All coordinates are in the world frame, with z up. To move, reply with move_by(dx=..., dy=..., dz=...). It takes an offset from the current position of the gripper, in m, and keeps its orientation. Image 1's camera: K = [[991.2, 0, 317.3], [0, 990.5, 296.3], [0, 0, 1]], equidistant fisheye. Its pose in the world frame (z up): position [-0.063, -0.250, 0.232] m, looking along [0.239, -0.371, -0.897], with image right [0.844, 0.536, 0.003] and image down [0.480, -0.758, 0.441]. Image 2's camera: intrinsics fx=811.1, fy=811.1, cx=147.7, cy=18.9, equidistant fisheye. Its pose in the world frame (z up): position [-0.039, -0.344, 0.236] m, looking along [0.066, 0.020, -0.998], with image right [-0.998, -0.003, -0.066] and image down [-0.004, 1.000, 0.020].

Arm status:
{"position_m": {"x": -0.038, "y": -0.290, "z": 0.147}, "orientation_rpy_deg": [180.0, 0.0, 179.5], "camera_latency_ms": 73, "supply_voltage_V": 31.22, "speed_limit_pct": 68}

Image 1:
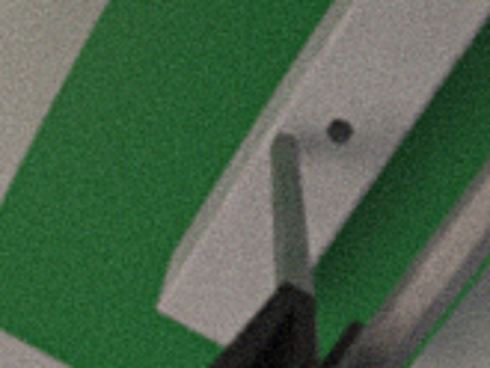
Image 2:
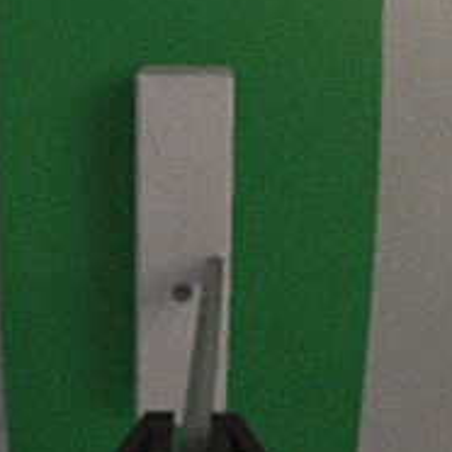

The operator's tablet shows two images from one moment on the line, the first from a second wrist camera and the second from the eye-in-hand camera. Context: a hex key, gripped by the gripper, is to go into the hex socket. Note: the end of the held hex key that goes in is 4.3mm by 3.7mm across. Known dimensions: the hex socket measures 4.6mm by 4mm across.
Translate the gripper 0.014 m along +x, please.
move_by(dx=0.014, dy=0.000, dz=0.000)

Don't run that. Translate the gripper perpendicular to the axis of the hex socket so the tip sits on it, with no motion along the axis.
move_by(dx=0.006, dy=0.007, dz=0.000)
